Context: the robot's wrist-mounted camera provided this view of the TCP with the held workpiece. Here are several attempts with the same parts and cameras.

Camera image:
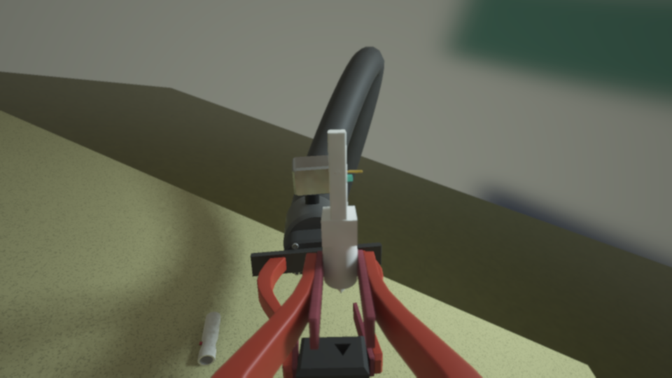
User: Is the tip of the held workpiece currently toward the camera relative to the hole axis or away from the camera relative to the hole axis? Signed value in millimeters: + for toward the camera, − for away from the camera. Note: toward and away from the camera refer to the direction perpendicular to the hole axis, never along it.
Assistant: 0.0
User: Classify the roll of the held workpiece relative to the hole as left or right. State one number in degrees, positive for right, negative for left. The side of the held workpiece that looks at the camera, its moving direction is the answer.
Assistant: 0
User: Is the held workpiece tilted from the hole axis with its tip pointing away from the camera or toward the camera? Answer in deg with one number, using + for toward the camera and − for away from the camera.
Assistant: 0
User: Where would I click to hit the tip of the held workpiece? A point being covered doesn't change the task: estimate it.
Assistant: [340, 288]
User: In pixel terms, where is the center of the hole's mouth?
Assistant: [342, 347]

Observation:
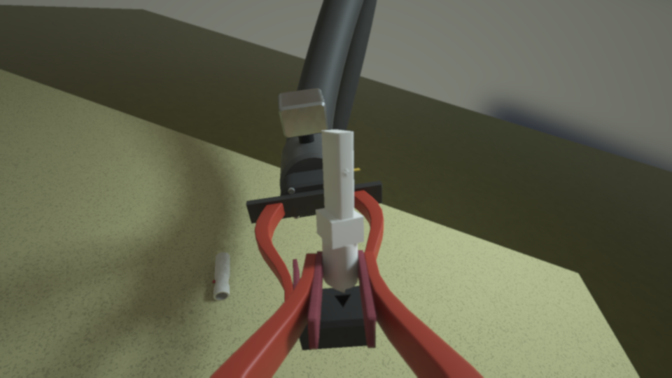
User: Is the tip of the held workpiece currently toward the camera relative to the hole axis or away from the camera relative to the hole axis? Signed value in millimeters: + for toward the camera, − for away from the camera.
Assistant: 2.7
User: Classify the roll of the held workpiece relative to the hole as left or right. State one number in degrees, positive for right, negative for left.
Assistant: 25
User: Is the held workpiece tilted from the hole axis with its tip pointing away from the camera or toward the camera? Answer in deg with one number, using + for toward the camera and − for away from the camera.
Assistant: 14
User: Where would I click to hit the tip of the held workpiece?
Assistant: [340, 288]
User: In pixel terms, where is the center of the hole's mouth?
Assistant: [342, 299]

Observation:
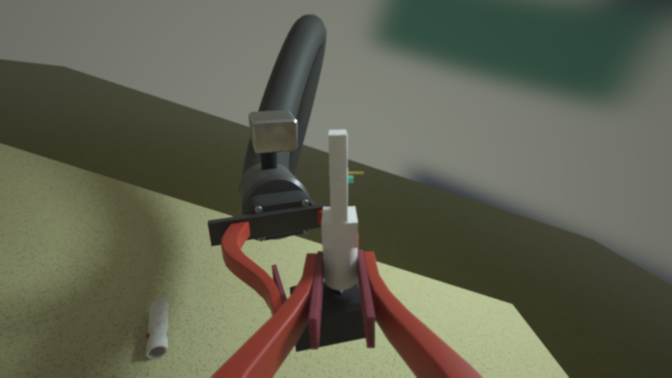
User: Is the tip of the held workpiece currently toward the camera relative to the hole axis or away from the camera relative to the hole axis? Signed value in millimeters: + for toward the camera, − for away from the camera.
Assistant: -0.3
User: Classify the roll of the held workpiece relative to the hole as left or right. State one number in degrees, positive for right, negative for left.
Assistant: -13
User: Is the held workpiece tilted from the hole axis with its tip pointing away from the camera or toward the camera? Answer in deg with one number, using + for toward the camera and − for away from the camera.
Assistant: 0
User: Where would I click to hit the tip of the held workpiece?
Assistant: [340, 287]
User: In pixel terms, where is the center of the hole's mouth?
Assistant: [337, 288]

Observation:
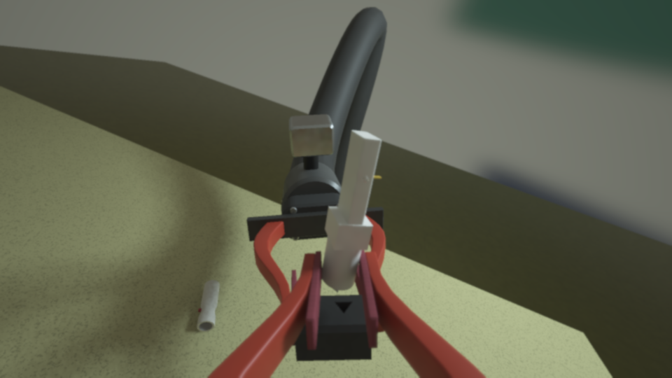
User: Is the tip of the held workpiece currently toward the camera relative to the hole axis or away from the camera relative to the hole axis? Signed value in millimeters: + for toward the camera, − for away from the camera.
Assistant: -2.5
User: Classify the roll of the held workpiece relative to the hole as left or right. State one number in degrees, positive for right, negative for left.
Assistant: 15
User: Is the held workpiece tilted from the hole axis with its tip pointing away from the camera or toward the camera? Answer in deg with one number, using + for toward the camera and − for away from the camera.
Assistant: 0
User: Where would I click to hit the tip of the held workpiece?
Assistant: [335, 287]
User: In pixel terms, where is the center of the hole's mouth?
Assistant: [343, 305]

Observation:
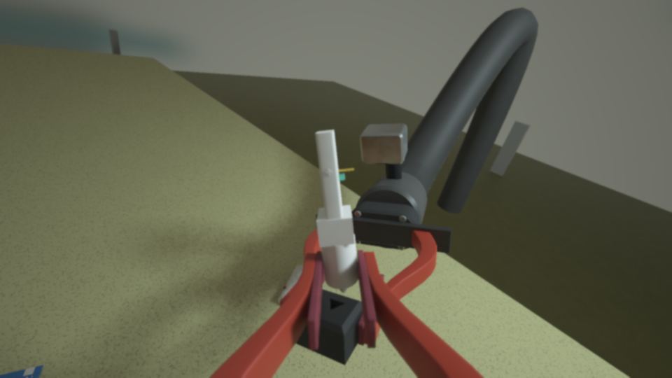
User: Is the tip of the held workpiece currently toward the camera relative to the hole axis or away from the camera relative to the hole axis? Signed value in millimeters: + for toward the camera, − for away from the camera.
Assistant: 1.2
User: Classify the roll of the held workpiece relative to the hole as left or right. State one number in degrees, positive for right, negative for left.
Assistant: 29
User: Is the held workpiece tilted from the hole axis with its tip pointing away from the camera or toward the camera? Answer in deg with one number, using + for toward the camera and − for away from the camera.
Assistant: 2
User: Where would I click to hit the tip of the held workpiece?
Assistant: [343, 288]
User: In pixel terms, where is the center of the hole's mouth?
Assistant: [334, 303]

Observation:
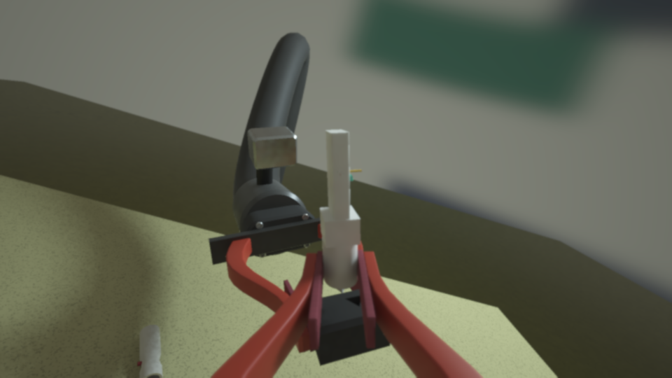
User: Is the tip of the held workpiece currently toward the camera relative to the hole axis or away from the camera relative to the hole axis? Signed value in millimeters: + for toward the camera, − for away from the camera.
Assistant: 1.6
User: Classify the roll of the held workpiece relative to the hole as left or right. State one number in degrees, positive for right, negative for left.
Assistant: -8
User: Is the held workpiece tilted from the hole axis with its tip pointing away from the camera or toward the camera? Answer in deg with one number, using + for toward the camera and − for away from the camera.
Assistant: 0
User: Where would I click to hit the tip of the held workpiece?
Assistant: [340, 288]
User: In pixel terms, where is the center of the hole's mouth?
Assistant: [355, 299]

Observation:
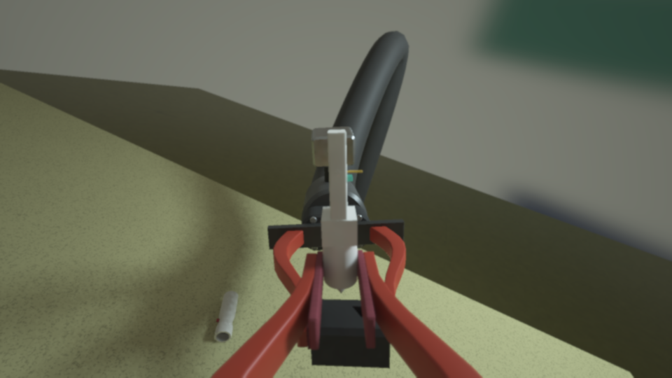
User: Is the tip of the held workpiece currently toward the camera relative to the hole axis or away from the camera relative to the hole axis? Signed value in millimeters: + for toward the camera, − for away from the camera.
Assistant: -3.8
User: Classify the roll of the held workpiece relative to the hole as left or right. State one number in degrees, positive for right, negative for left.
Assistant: 4
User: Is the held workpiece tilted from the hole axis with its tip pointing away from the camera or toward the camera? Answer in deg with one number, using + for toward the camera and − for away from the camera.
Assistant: 0
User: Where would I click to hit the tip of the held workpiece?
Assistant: [340, 288]
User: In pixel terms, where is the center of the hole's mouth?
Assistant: [361, 309]

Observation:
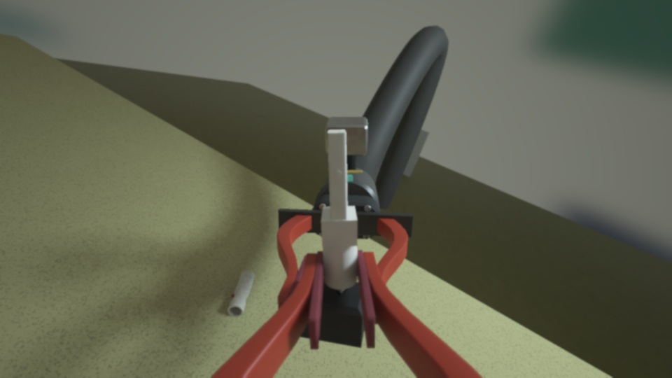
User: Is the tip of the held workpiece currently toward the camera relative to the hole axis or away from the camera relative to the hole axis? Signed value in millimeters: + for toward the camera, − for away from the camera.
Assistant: 0.0
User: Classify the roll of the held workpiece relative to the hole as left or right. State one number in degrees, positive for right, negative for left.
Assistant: 12
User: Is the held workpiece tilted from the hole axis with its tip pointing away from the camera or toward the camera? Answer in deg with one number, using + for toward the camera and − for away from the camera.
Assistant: 0
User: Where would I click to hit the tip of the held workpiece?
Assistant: [340, 288]
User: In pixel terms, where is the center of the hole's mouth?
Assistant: [341, 289]
